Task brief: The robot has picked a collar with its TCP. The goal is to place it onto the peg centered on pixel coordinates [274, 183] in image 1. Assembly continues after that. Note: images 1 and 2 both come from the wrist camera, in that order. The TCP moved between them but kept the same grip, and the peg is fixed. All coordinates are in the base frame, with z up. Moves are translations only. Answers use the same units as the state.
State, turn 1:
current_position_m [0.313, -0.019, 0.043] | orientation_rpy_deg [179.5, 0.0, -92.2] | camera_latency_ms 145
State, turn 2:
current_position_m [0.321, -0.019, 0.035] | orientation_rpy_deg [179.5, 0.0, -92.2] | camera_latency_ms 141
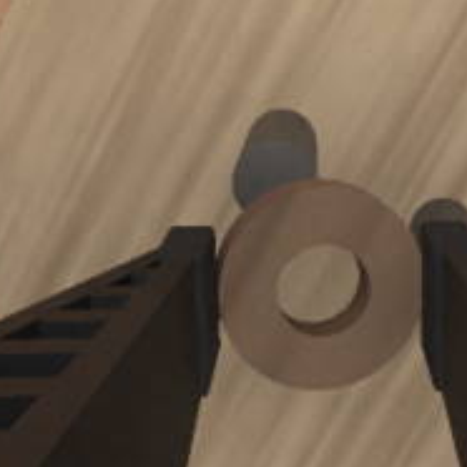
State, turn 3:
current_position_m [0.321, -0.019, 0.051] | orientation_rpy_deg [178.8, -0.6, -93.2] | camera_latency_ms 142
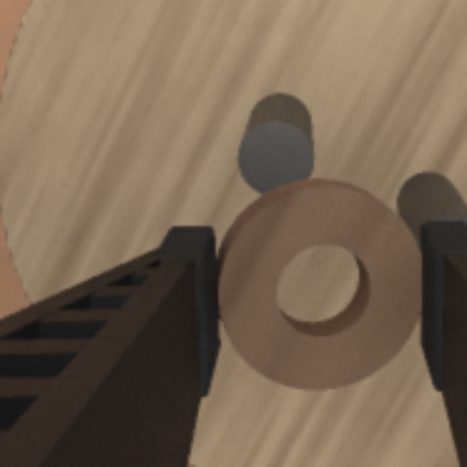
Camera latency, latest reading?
142 ms

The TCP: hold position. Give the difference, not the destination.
[0.000, 0.000, 0.000]
